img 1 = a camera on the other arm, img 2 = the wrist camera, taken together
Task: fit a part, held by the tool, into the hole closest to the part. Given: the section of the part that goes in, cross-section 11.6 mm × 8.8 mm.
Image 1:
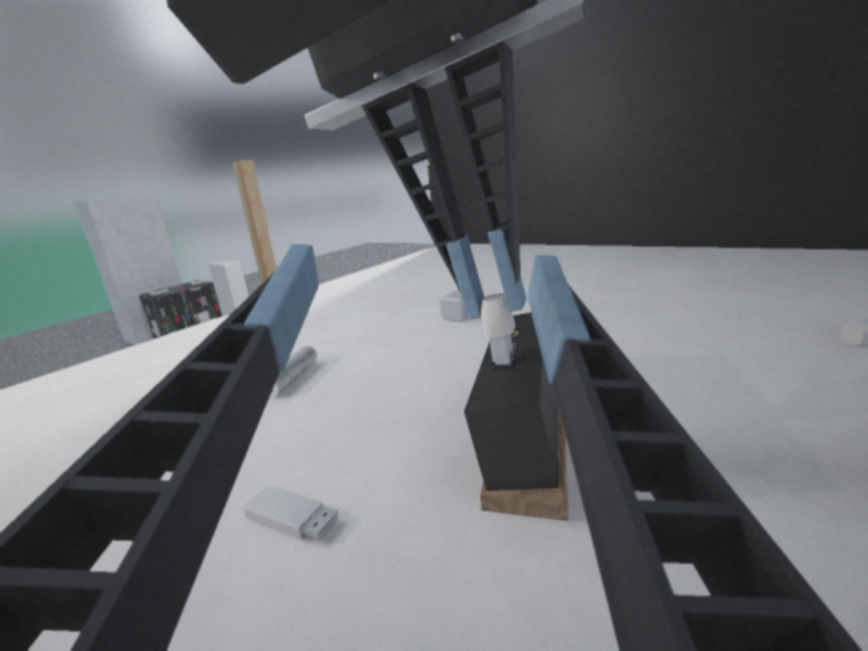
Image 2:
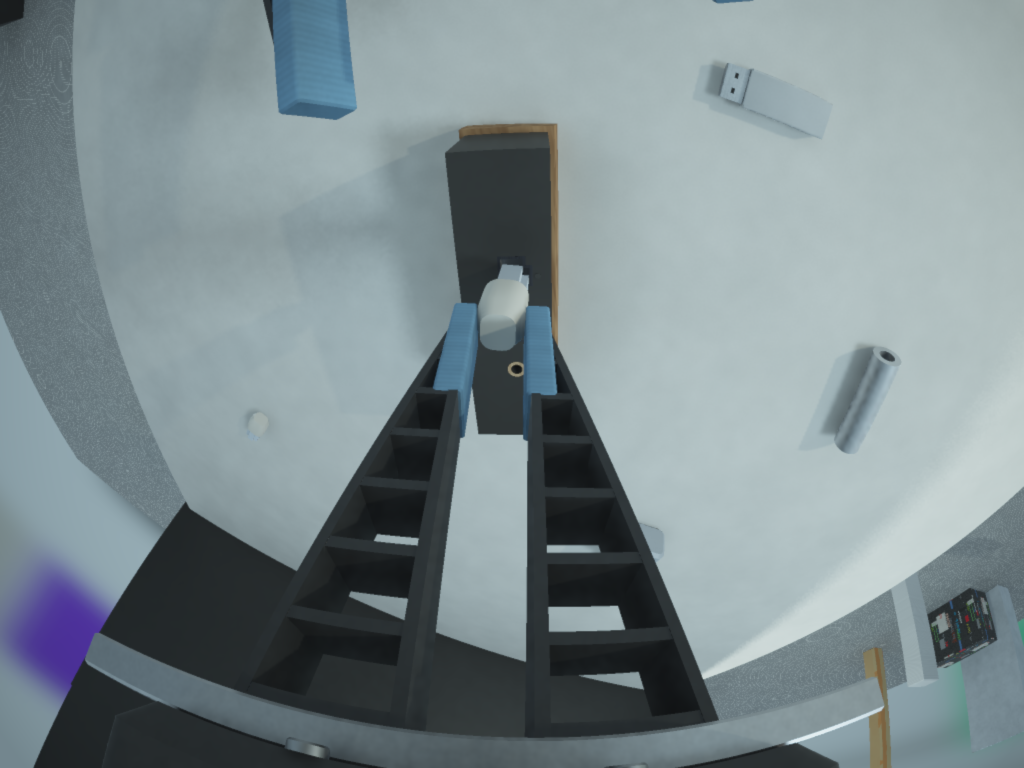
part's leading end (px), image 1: (505, 359)
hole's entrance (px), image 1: (505, 363)
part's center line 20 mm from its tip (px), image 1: (498, 322)
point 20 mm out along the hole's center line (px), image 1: (496, 326)
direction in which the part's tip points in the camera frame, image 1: [0.21, 0.93, 0.30]
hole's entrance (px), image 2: (512, 275)
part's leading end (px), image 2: (511, 280)
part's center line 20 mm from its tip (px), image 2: (503, 309)
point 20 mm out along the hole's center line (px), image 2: (508, 304)
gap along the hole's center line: 1 mm
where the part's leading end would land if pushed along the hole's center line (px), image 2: (512, 278)
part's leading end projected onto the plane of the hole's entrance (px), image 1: (505, 362)
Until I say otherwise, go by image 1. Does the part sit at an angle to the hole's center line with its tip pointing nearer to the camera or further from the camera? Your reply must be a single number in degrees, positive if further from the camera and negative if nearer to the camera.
1
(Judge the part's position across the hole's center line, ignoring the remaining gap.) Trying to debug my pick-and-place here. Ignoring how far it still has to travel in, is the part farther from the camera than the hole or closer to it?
Farther
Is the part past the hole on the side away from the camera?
Yes
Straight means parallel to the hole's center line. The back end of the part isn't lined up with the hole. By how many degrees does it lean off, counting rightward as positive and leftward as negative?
+3°
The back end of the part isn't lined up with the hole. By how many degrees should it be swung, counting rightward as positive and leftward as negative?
-3°
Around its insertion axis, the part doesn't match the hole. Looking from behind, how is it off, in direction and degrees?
Clockwise by 5°
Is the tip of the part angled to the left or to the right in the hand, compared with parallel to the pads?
left
